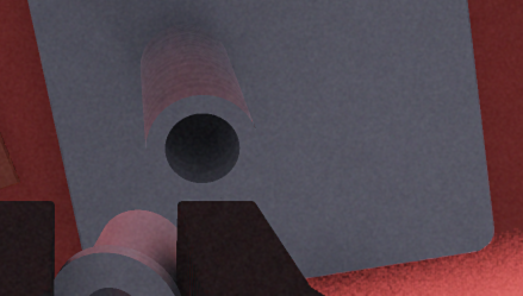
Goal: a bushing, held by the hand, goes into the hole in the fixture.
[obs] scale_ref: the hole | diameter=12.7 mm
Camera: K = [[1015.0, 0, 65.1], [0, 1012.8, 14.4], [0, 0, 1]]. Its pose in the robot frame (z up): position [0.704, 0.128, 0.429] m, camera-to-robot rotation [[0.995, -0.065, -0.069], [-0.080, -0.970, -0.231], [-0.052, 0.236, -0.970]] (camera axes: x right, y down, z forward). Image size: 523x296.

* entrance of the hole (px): [202, 148]
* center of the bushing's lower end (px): [143, 251]
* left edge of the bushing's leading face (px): [99, 252]
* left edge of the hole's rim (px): [165, 152]
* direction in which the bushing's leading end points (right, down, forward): [0.28, -0.24, 0.93]
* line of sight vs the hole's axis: 22 deg
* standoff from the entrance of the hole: 36 mm
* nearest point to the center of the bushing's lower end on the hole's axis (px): [223, 244]
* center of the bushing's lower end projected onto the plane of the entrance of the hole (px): [138, 154]

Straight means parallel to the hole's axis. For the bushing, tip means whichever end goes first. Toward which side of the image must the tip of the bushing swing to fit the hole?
Left

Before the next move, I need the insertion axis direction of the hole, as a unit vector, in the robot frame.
[0.00, 0.00, -1.00]

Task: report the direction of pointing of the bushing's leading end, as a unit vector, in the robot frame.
[0.23, 0.00, -0.97]

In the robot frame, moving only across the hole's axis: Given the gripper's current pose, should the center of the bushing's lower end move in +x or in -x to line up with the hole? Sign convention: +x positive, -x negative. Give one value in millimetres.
11
